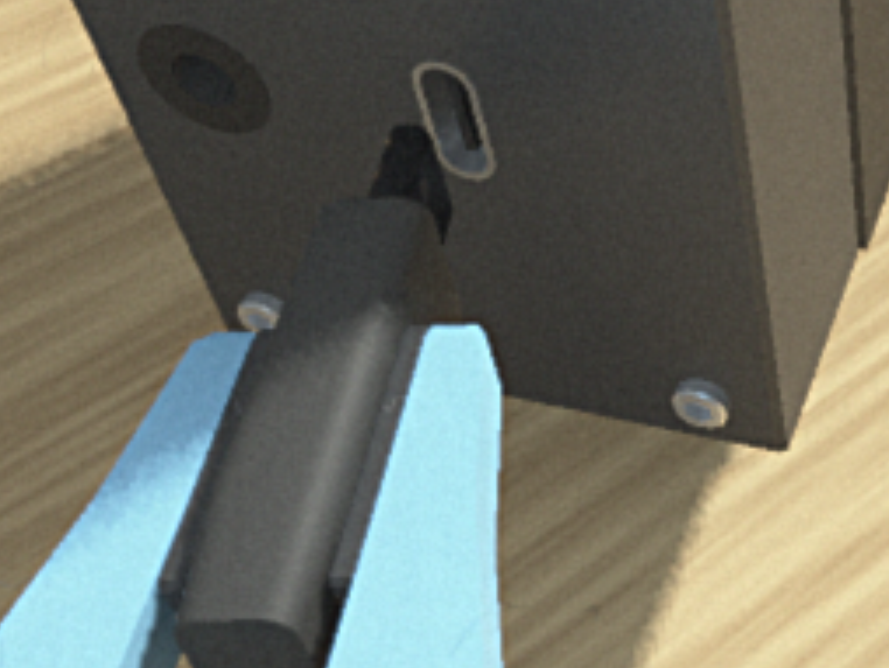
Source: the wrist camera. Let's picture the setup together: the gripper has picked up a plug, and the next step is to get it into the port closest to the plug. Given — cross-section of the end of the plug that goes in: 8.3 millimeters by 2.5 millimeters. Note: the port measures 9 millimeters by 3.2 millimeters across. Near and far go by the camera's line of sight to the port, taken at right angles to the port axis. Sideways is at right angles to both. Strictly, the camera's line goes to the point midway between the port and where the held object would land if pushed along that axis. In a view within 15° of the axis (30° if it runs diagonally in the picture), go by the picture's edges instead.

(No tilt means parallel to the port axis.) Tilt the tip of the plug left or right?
Right

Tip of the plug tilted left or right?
Left

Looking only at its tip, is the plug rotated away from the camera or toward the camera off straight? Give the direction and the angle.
Away from the camera, 9°

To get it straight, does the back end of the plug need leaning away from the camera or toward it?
Away from the camera

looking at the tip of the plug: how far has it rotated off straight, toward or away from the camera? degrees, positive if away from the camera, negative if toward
+9°
